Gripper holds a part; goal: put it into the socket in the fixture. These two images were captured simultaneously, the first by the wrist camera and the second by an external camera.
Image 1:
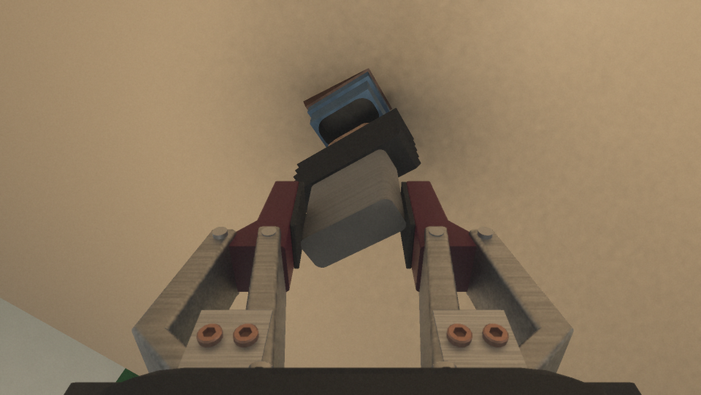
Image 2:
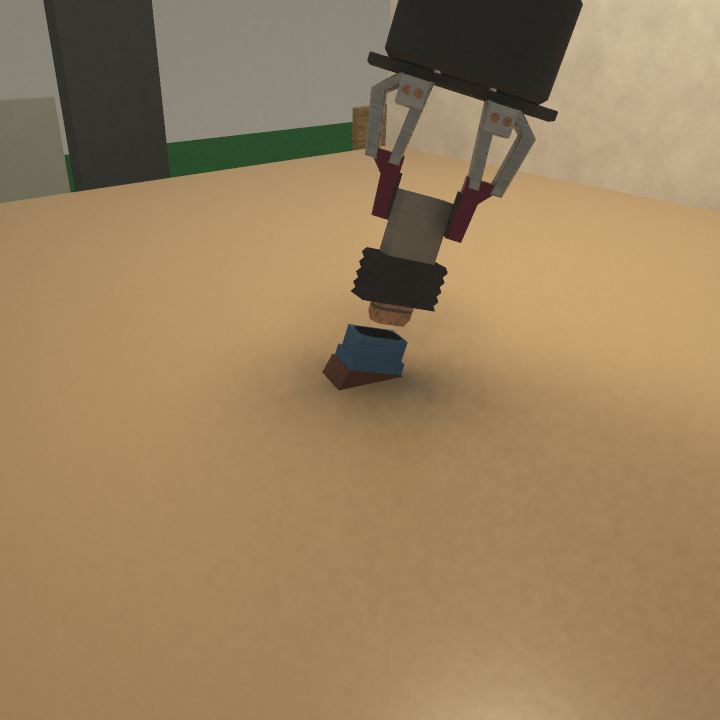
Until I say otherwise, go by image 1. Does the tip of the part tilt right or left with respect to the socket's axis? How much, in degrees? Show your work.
Tip at (354, 140)
50 mm back along its center line: (353, 185)
If it were straight, that would be at (355, 188)
The difference has a component of 1.7 px left
At about 2.31 px/mm, that's 1.7 / 2.31 = 0.7 mm
Its back end leans asin(0.7 / 50) = 1° that way, so its tip points right
Answer: 1 degree right
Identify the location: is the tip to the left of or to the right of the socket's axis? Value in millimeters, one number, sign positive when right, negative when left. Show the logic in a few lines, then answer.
Tip at (354, 140), socket at (348, 123)
Gap along the axis ≈ 10.8 mm
Pushed straight in, it lands at (354, 132)
Its miss has a component of 6.0 px right
Scale that way ≈ 1.81 px/mm
Offset = 6.0 / 1.81 = 3.3 mm
Answer: 3.3
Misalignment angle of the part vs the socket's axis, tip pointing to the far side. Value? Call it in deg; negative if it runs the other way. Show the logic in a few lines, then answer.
If it were straight, the part would be seen about 24° from end-on
It's seen about 23° from end-on
Its back end leans 24 - 23 = 1° to the near side, so its tip points to the far side
Answer: 1
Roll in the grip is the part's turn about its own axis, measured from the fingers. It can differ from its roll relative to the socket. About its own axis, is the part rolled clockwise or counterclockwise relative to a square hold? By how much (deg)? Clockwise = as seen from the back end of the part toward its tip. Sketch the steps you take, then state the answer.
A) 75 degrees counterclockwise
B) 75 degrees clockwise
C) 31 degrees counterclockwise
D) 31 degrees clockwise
Across its tip, its midline runs from (335, 151) to (374, 129)
Square in the fingers, that would run from (331, 140) to (377, 140)
So it's rolled about 31° counterclockwise
Answer: C
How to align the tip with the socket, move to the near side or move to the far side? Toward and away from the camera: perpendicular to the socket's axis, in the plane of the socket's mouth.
near side
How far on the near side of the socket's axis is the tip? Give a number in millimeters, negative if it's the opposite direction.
-5.6
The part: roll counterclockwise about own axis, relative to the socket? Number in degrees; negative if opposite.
0
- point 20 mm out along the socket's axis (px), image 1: (348, 137)
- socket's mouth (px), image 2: (378, 333)
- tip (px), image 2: (387, 322)
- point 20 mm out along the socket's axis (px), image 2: (386, 306)
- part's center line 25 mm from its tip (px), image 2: (397, 287)
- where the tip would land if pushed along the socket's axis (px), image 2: (382, 336)
